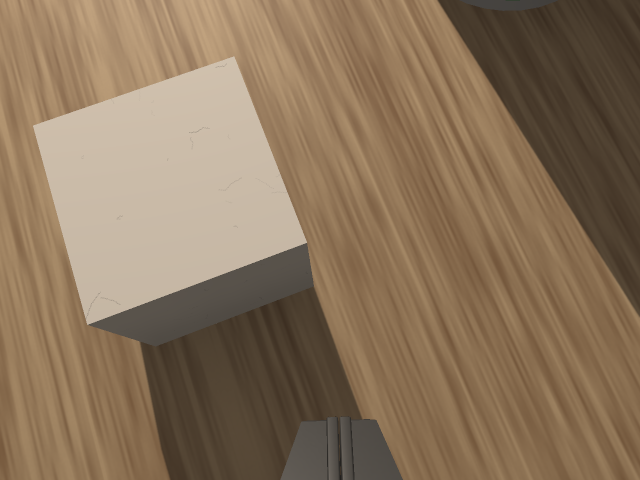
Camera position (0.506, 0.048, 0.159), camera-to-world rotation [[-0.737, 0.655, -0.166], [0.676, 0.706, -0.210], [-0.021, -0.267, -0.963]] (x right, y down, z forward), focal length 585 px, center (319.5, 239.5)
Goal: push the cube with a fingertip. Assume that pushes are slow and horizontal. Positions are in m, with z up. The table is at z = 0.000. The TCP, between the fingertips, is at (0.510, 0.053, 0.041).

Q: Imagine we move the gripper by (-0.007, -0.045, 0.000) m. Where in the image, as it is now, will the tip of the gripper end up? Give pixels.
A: (215, 249)

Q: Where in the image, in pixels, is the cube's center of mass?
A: (191, 215)

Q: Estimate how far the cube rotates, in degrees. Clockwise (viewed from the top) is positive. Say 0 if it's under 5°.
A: 0
